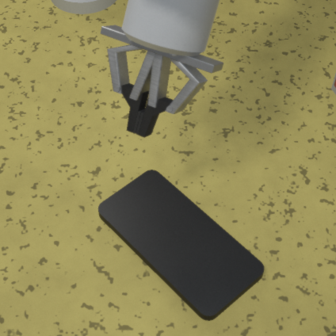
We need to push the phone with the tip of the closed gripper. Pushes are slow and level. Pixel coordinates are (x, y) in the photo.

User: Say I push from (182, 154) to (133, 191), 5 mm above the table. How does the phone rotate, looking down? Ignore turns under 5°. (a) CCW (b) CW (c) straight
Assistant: a

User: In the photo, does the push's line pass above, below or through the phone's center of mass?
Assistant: Above it

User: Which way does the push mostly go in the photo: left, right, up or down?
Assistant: left
